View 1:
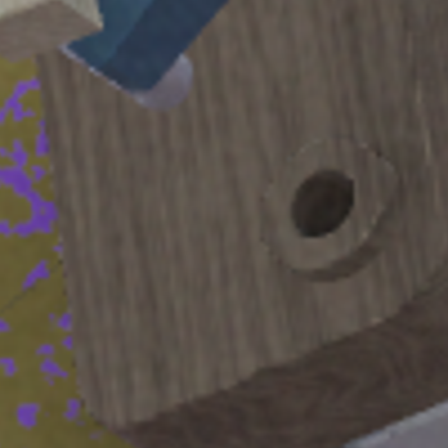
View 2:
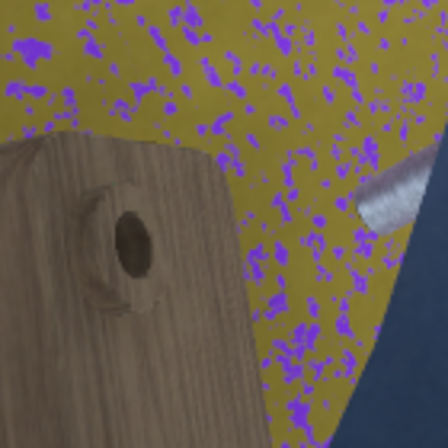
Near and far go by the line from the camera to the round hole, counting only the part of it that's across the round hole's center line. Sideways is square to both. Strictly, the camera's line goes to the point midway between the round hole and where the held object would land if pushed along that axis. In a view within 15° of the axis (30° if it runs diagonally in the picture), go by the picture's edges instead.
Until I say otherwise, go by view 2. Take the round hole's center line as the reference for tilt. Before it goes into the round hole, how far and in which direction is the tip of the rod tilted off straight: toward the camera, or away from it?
7.7° away from the camera
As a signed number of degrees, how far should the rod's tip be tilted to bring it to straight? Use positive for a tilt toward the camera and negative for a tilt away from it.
+7.7°
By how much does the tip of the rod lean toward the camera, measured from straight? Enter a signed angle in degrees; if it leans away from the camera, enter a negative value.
-7.7°
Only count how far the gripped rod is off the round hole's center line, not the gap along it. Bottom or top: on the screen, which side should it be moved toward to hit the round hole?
top
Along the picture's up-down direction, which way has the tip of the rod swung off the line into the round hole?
Downward
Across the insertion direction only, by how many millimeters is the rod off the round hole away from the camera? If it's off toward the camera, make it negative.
+1 mm
